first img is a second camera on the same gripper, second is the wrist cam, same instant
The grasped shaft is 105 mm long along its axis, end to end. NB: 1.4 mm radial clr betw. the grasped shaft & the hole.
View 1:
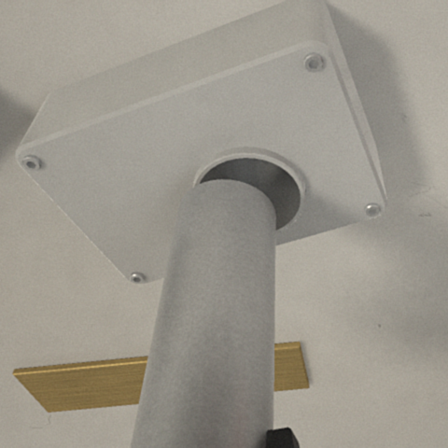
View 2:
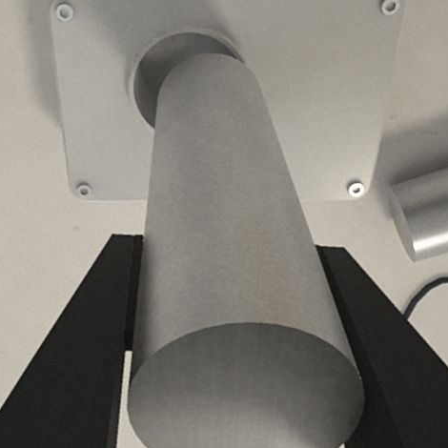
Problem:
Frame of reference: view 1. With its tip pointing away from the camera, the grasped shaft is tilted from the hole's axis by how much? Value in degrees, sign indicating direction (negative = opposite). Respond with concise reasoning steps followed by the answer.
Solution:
If it were straight, the grasped shaft would be seen about 44° from end-on
It's seen about 44° from end-on
Its back end leans 44 - 44 = 0°
Answer: 0

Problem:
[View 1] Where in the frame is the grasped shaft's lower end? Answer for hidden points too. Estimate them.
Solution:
[227, 217]

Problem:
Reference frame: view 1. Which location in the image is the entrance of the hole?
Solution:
[249, 199]

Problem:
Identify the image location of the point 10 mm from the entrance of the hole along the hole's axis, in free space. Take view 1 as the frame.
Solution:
[247, 221]

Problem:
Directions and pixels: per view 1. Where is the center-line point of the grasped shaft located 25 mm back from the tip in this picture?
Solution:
[220, 281]

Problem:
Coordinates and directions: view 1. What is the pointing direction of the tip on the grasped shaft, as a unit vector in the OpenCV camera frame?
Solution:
[-0.04, -0.69, 0.72]

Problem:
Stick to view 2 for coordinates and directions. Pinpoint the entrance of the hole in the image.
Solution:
[188, 89]

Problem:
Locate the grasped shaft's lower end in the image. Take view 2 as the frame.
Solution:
[209, 105]

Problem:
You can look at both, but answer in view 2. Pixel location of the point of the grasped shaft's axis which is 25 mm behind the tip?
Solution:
[213, 143]

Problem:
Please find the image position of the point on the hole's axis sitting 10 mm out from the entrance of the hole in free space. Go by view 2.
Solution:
[188, 101]

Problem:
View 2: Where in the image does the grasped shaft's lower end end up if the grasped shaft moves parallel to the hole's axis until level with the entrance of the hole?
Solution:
[208, 96]

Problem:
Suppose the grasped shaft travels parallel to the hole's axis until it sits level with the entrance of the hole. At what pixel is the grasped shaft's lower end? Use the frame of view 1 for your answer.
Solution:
[229, 199]
